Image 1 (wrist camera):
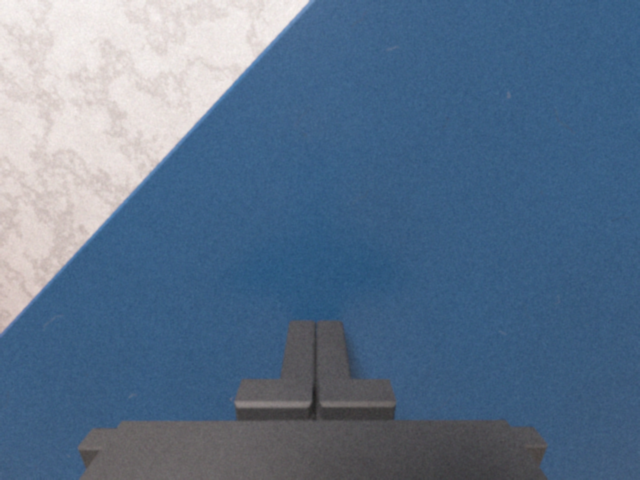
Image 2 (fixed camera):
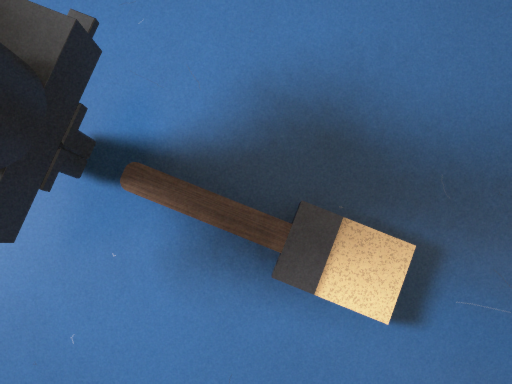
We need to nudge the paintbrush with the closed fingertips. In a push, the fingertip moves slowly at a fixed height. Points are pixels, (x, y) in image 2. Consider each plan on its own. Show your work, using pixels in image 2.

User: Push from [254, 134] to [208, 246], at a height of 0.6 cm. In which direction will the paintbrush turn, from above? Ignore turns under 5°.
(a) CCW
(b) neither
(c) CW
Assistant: Center of mass: [288, 239]
Looking along the push, its line passes 4.3 cm right of the center of mass.
Pushing on the right turns it counterclockwise.
Answer: a

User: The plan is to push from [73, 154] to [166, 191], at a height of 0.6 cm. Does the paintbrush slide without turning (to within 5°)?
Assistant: Center of mass: [288, 239]
Looking along the push, its line passes 0.1 cm right of the center of mass.
That leaves almost no lever to turn it.
Answer: Yes

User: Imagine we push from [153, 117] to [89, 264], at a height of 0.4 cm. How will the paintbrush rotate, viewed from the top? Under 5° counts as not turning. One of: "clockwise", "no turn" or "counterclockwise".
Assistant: Center of mass: [288, 239]
Looking along the push, its line passes 10.4 cm right of the center of mass.
Pushing on the right turns it counterclockwise.
Answer: counterclockwise

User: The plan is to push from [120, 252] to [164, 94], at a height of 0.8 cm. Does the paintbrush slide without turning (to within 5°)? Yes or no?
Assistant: Center of mass: [288, 239]
Looking along the push, its line passes 9.4 cm left of the center of mass.
Pushing on the left turns it clockwise.
Answer: No

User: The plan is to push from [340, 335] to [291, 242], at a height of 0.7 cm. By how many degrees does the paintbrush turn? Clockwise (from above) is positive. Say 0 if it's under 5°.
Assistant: Center of mass: [288, 239]
Looking along the push, its line passes 0.1 cm right of the center of mass.
The fingertip meets that side 49° from head-on, so it slides along it, and the force ends up right of the center of mass.
That turns it counterclockwise.
Answer: -10
